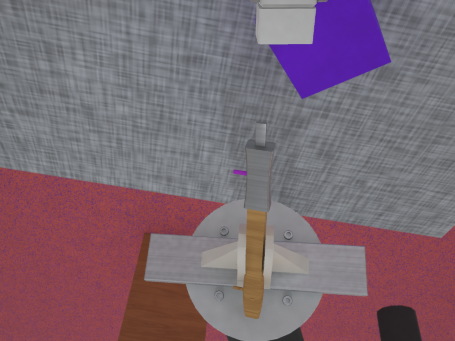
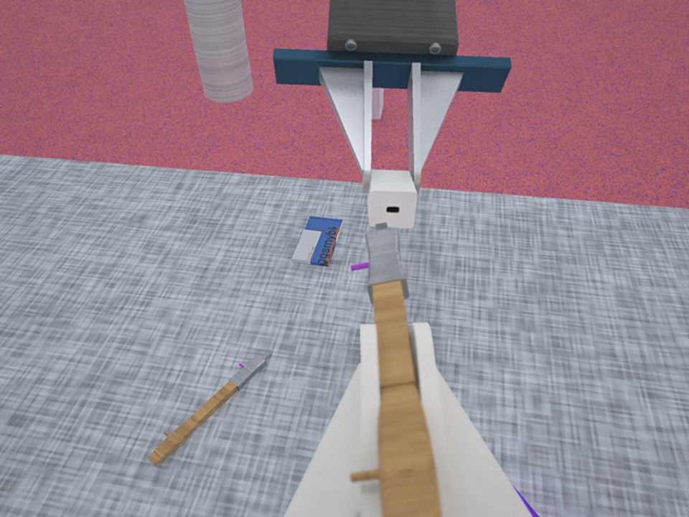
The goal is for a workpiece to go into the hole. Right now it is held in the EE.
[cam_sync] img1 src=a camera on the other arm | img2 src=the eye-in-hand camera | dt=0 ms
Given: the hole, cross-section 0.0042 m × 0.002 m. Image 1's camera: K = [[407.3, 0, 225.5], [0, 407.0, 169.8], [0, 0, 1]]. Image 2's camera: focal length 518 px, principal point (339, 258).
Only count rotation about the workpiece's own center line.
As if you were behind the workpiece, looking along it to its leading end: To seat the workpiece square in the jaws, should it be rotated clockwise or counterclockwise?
clockwise
